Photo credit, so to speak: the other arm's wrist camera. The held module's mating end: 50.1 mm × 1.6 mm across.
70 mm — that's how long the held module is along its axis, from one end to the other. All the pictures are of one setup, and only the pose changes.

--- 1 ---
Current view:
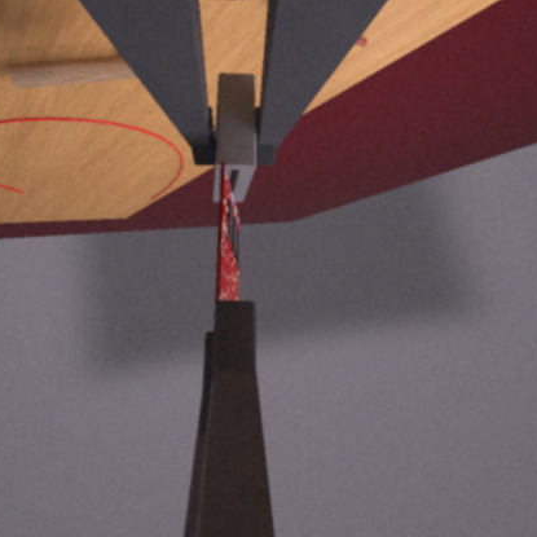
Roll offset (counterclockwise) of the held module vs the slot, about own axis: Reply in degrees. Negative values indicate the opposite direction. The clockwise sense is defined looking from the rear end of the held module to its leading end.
+10
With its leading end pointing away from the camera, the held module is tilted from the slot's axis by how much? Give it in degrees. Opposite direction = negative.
+14
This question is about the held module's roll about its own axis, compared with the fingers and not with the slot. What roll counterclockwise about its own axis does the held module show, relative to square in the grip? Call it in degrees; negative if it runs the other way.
+14
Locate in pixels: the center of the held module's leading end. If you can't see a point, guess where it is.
[231, 194]
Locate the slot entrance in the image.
[231, 186]
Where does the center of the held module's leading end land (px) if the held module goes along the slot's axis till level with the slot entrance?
[231, 175]

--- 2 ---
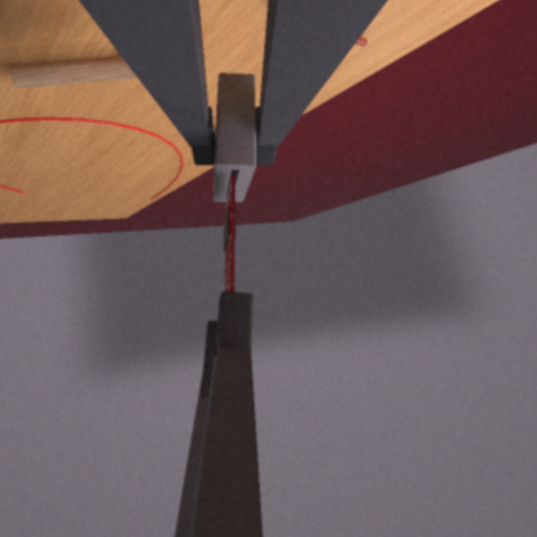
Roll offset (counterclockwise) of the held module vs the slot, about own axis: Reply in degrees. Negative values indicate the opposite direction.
0
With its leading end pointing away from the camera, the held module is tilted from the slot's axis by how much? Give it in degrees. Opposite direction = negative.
0
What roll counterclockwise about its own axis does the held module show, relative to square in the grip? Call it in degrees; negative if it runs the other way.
+4
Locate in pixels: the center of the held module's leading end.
[229, 191]
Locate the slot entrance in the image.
[231, 186]
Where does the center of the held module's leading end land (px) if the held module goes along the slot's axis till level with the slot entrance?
[229, 186]

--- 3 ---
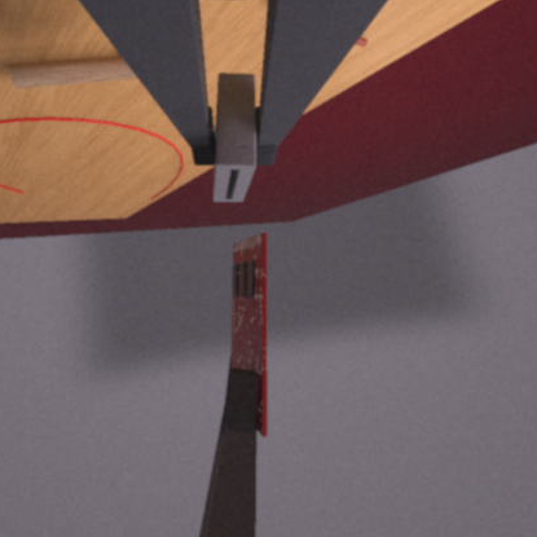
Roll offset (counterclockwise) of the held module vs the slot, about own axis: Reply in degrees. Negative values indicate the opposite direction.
-10
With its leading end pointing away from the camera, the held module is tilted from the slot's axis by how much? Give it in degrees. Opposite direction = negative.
-1
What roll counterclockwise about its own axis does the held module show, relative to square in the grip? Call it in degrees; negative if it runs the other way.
-13
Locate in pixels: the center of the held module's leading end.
[247, 239]
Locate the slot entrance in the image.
[231, 186]
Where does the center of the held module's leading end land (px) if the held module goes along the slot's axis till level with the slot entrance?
[247, 187]

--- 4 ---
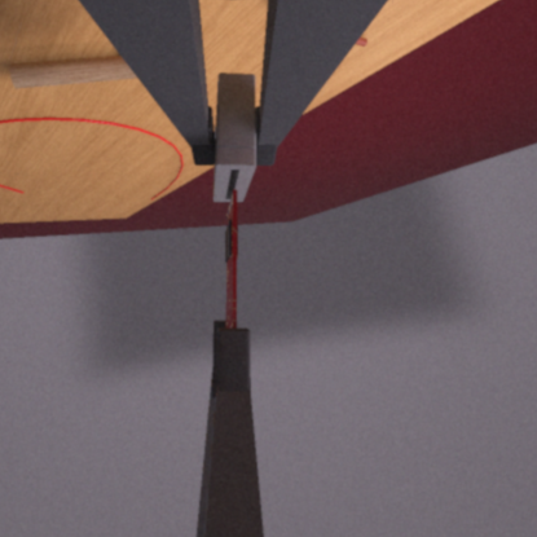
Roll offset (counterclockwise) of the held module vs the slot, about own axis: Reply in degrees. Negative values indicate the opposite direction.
0
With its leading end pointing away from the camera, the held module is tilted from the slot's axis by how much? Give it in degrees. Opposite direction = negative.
0
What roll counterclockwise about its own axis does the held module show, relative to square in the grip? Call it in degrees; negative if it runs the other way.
0
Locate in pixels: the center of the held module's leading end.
[231, 203]
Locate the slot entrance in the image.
[231, 186]
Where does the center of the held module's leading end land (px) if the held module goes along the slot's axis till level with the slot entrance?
[231, 186]

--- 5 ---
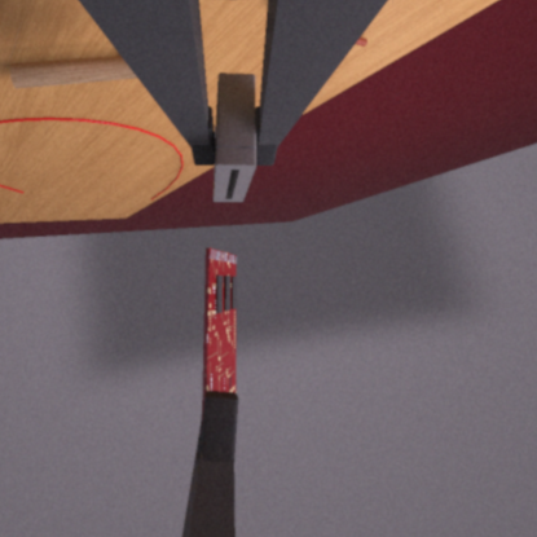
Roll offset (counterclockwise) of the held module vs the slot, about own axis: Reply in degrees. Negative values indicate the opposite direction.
+16
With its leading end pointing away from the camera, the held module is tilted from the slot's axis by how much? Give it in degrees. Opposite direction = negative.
-2
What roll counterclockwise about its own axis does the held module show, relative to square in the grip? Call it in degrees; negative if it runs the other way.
+16
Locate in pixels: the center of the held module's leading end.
[223, 251]
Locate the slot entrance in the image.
[231, 186]
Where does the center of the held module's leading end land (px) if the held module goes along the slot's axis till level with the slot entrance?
[223, 186]

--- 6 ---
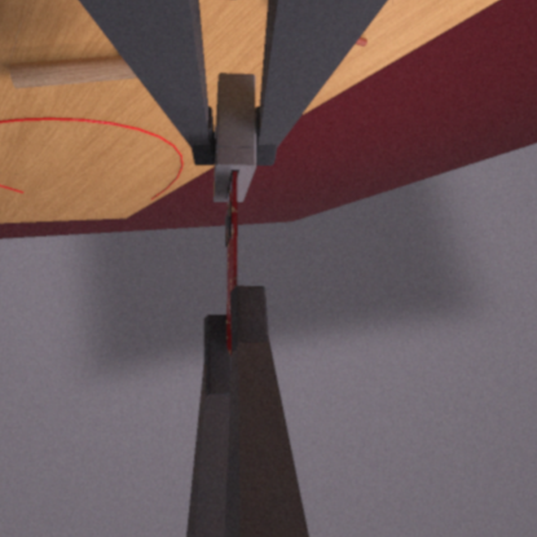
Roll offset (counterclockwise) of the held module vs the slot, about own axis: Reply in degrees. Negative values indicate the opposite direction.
0
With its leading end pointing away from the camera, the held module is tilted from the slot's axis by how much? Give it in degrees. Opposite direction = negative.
0
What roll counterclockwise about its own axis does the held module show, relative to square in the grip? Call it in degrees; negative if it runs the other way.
+10
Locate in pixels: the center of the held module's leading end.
[231, 187]
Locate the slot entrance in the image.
[231, 186]
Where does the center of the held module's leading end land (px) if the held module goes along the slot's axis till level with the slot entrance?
[231, 186]

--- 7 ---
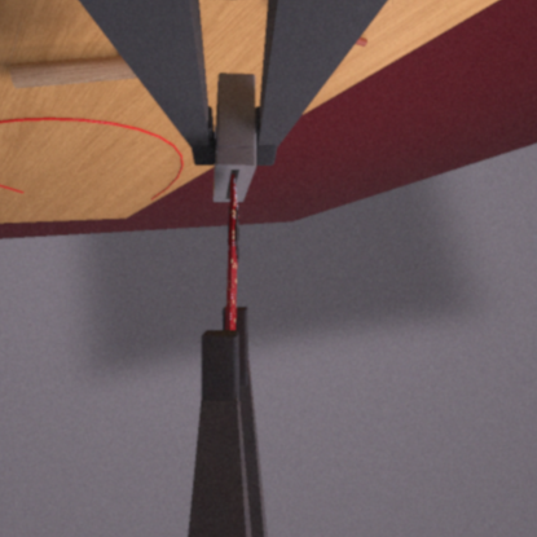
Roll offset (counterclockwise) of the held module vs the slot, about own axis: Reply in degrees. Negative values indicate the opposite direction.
+6
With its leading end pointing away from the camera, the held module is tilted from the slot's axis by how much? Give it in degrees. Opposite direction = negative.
+8
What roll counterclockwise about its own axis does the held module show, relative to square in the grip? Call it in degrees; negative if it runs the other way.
-2
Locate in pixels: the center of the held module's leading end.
[235, 197]
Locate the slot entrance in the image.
[231, 186]
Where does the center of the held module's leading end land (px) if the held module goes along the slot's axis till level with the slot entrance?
[235, 185]
